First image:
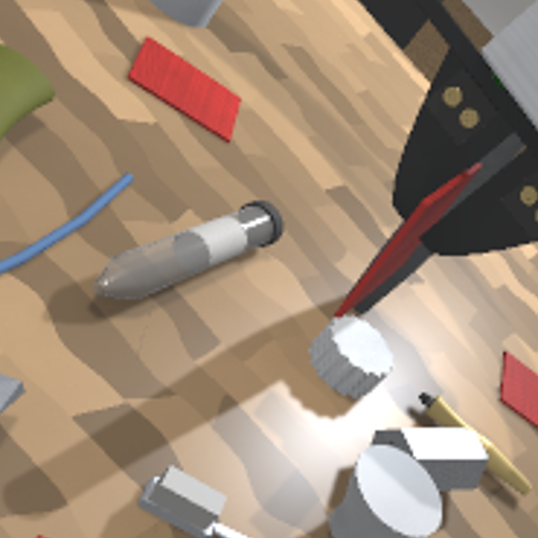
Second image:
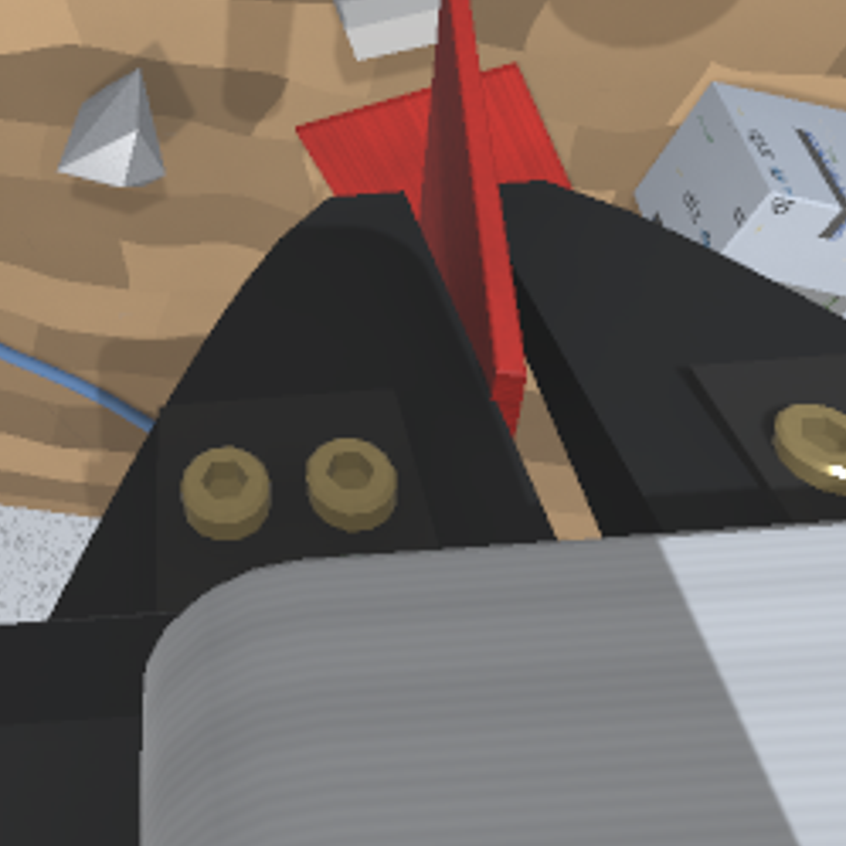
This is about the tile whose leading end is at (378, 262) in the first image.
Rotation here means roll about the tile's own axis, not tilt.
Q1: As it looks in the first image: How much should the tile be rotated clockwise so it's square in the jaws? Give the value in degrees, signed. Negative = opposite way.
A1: 11
